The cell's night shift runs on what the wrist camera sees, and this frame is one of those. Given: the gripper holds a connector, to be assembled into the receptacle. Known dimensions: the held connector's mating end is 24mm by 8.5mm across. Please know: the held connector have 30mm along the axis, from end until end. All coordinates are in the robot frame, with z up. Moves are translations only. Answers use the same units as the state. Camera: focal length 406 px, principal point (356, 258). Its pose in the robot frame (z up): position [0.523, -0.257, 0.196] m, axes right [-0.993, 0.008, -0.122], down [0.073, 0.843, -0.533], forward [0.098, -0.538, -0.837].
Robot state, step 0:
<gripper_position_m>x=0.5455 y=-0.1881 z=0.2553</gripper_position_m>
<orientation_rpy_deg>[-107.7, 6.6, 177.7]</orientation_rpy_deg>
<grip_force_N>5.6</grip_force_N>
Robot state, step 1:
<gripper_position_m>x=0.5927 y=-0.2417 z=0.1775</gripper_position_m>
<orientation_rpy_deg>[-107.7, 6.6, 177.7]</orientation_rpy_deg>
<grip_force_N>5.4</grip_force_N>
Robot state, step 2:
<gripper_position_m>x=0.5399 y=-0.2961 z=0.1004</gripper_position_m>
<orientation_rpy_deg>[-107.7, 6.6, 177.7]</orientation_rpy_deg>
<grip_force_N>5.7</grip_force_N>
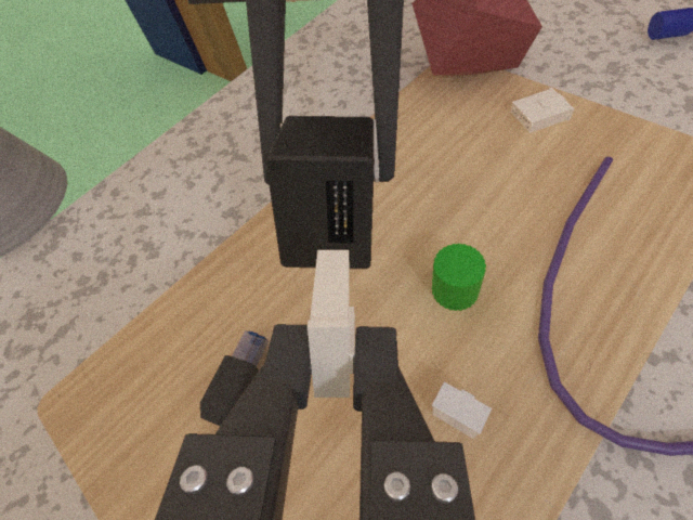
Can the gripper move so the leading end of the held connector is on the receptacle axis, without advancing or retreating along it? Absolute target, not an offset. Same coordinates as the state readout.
x=0.5388 y=-0.2985 z=0.1073
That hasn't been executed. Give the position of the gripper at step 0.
x=0.5455 y=-0.1881 z=0.2553
